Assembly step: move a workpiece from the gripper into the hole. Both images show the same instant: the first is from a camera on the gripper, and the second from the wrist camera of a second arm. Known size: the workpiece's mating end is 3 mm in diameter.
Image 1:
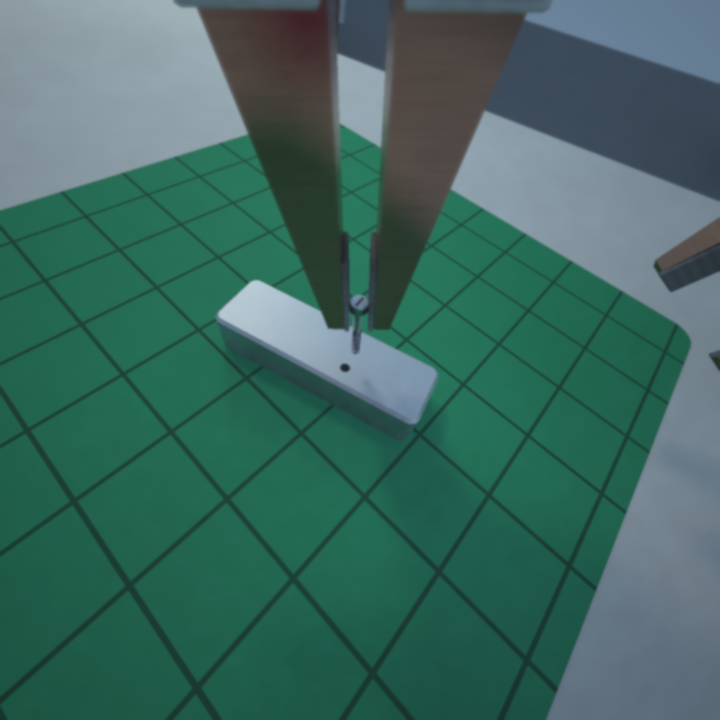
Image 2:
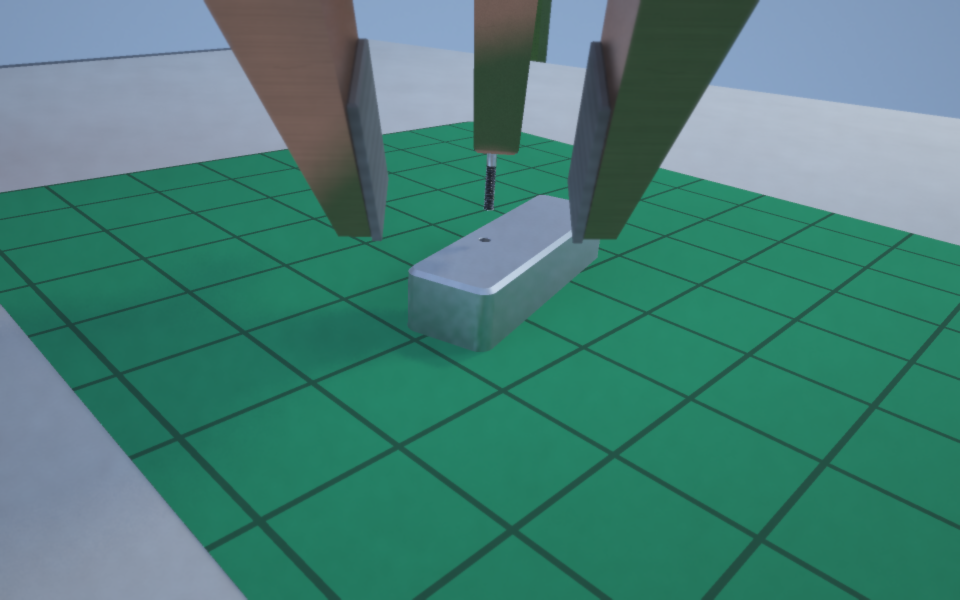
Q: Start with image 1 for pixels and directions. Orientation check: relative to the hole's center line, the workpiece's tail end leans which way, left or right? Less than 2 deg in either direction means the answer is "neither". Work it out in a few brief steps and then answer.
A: Lower end at [355, 350]
20 mm back along its center line: [358, 312]
If it were straight, that would be at [363, 312]
The difference has a component of 5.0 px left
At about 3.44 px/mm, that's 5.0 / 3.44 = 1.5 mm
Its tail end leans asin(1.5 / 20) = 4° that way, so its lower end points right
Answer: Left

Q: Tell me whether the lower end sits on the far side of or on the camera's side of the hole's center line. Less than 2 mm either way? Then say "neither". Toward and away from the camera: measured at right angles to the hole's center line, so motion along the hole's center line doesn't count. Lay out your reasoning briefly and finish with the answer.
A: Image 1: lower end at [355, 350], hole at [345, 367]
Image 2: lower end at [488, 209], hole at [484, 239]
Let g be the gap along the axis, d the offset away from image 1's camera, and s the offset to the right in image 1
s ≈ 2.3 mm
In image 1 it looks 6.2 mm out along the axis: 0.53 g + 0.85 d - 0.02 s = 6.2
In image 2 it looks 8.8 mm out along the axis: 0.93 g - 0.05 d - 0.35 s = 8.8
Solving: g = 10.4 mm, d = 0.9 mm
Answer: neither

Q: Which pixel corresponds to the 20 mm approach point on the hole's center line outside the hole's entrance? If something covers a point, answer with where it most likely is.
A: [351, 334]

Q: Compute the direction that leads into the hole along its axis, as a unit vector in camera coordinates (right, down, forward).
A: [-0.13, 0.54, 0.83]

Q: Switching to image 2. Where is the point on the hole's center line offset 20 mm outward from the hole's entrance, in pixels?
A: [488, 174]

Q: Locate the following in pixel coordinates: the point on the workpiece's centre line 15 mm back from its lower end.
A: [491, 157]

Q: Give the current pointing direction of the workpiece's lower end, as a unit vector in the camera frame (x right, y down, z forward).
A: [-0.06, 0.93, 0.37]

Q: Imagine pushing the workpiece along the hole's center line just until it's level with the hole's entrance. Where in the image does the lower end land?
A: [486, 242]

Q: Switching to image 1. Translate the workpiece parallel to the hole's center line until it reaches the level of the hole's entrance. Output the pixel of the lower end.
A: [351, 366]

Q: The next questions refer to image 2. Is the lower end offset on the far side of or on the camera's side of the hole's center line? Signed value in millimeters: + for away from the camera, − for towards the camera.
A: -2.4

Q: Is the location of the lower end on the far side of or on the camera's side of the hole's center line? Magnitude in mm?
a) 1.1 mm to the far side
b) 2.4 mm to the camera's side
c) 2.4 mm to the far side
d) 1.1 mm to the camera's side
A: b
